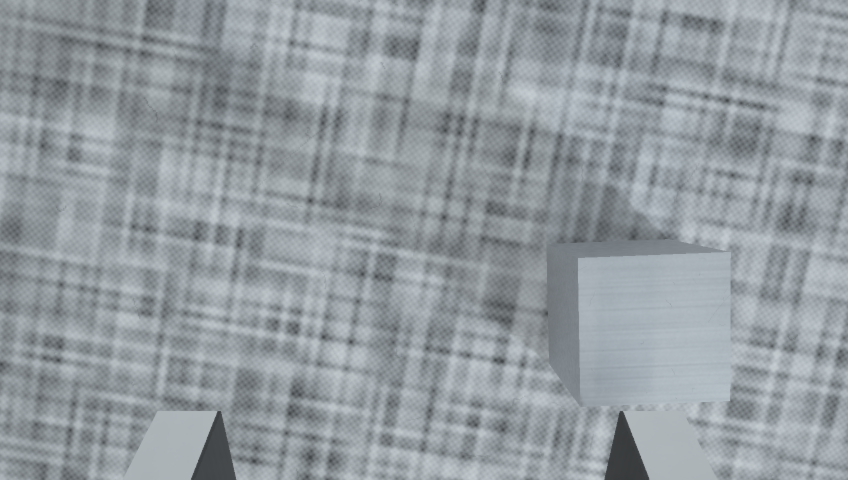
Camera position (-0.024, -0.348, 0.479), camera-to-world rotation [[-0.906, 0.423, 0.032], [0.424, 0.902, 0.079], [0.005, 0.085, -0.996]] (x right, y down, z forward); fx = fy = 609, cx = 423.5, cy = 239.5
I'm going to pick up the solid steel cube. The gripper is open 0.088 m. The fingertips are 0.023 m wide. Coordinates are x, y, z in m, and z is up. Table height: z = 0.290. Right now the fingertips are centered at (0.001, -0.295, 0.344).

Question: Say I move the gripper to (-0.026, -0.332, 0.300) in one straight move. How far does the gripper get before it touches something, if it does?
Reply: About 0.018 m

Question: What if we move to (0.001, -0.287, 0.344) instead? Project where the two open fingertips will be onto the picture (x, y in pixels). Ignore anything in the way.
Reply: (245, 477) and (625, 477)
